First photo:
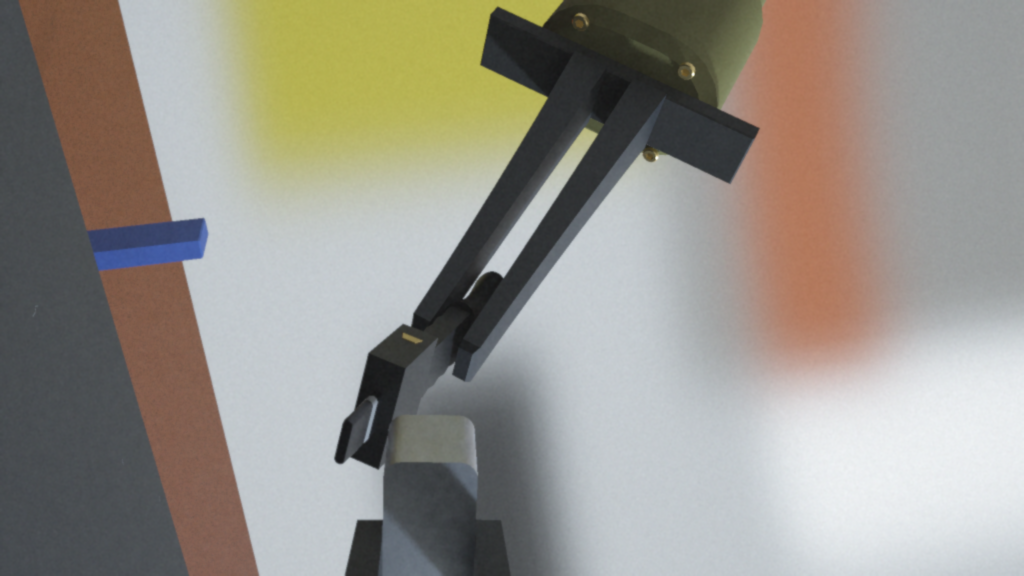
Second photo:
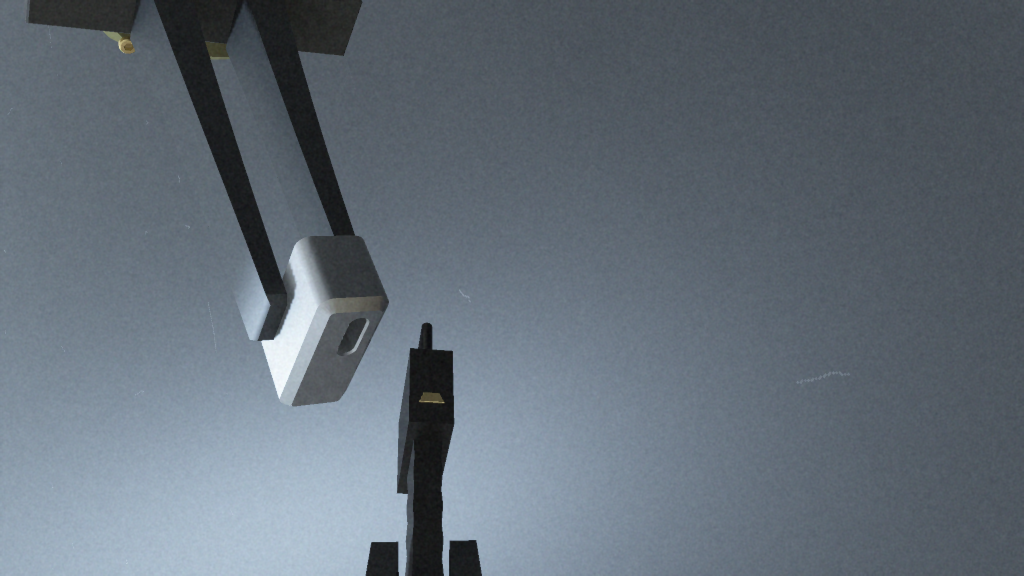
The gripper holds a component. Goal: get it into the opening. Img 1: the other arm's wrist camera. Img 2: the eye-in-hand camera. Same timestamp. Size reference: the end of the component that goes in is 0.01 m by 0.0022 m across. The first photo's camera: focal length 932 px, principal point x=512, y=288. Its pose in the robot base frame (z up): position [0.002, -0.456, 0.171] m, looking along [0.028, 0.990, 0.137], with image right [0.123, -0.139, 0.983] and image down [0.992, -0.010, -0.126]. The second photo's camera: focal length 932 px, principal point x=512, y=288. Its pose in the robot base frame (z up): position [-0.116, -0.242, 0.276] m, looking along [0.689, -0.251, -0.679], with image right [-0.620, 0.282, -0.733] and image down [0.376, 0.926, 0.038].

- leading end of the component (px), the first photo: x=343, y=442
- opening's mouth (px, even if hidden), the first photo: x=422, y=460
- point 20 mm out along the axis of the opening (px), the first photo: x=424, y=409
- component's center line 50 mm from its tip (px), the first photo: x=443, y=343
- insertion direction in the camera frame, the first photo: [0.07, 0.33, -0.94]
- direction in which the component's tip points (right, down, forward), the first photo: [-0.29, 0.30, -0.91]
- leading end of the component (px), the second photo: x=424, y=337
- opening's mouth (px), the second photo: x=352, y=337
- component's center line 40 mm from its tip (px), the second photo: x=424, y=512
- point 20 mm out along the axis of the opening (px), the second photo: x=384, y=421
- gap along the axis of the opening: 2.9 mm
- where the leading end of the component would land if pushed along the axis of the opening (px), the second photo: x=420, y=326
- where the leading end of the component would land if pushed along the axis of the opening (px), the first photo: x=341, y=450
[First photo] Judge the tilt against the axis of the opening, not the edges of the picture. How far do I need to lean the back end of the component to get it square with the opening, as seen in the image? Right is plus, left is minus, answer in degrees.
-21°
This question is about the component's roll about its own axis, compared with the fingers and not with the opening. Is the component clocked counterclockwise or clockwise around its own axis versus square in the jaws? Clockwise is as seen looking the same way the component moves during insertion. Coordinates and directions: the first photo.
clockwise
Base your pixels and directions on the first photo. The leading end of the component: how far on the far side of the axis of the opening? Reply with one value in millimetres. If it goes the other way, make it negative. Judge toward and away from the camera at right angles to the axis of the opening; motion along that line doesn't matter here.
-0.3
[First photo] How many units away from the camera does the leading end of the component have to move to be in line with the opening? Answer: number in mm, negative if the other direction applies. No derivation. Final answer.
0.3
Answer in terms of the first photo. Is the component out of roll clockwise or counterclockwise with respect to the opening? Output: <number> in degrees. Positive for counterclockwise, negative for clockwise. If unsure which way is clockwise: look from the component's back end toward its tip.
13
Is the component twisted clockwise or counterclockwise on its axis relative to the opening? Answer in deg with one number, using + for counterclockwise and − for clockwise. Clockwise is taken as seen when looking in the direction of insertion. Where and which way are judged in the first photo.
13
